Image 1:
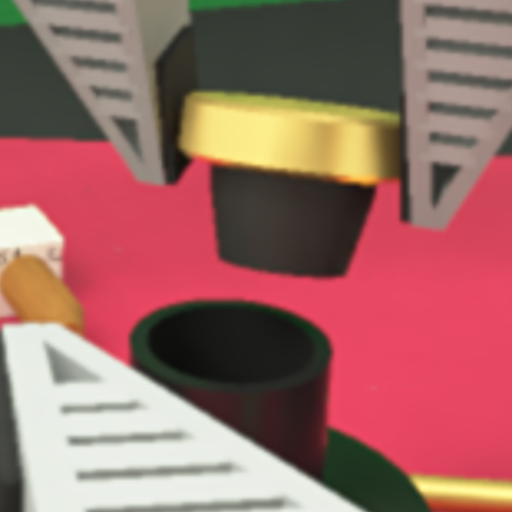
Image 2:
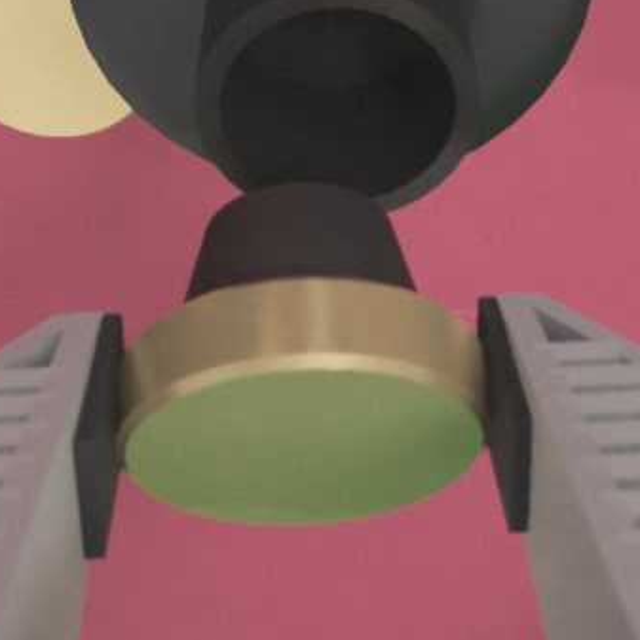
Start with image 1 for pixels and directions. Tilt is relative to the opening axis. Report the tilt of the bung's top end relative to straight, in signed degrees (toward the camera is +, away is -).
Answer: -15.9°

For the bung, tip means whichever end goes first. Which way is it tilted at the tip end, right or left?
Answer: left

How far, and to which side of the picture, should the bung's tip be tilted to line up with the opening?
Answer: 3.5° to the right

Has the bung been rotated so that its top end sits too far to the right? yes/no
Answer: yes

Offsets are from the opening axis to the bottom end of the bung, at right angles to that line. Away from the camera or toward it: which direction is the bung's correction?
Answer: Toward the camera.

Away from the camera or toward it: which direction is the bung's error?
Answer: Away from the camera.

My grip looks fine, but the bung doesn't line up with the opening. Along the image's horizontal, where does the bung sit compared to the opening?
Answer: To the right of it.
